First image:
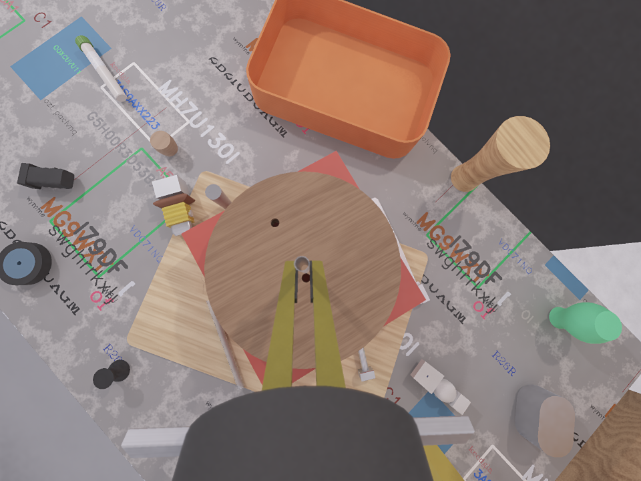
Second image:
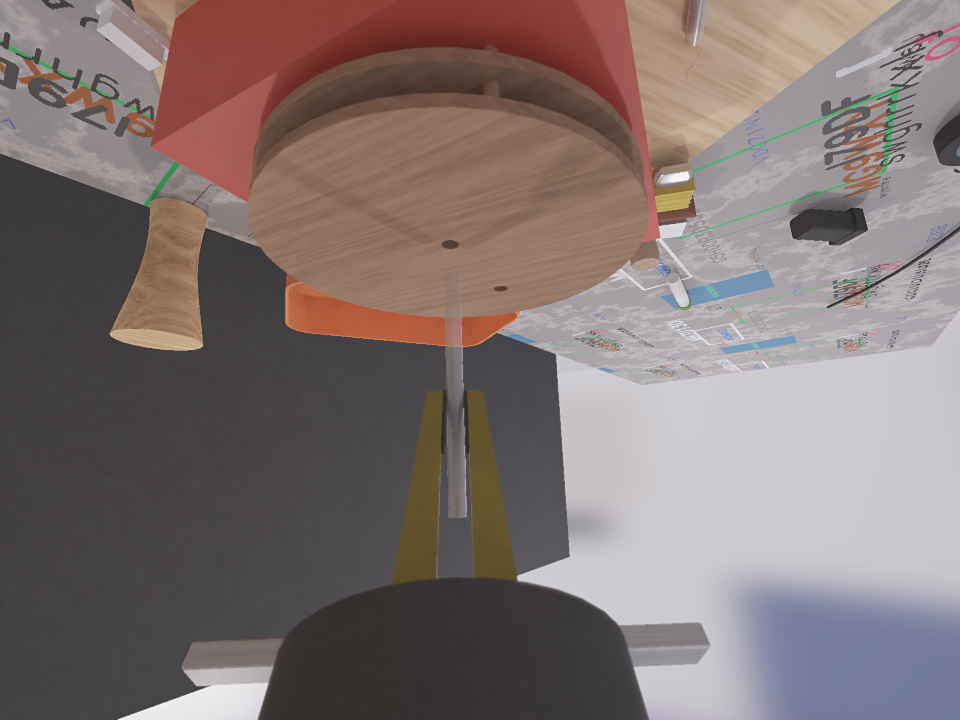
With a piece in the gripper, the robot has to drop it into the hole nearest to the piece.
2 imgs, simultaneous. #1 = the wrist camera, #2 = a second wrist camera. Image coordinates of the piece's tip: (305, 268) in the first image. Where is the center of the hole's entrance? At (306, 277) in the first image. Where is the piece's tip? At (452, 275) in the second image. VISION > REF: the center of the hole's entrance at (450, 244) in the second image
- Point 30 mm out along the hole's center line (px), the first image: (306, 278)
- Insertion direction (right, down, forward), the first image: [-0.05, 0.12, 0.99]
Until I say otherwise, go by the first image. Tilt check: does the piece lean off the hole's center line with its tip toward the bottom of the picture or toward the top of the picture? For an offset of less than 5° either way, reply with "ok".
ok
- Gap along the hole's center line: 11.7 mm
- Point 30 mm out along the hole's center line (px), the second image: (450, 305)
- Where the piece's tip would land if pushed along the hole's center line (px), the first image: (305, 269)
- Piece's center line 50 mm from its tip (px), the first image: (304, 267)
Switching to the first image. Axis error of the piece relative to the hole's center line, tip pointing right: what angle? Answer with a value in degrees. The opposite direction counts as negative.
1
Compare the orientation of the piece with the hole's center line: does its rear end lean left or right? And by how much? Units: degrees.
Left, 1°
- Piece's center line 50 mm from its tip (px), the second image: (454, 379)
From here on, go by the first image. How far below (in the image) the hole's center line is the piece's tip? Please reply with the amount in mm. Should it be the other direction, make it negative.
-7.8
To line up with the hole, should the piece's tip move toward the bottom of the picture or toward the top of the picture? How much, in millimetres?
Down, 7.8 mm
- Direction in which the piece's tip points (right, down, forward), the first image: [-0.04, 0.12, 0.99]
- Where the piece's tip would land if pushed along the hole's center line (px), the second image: (452, 252)
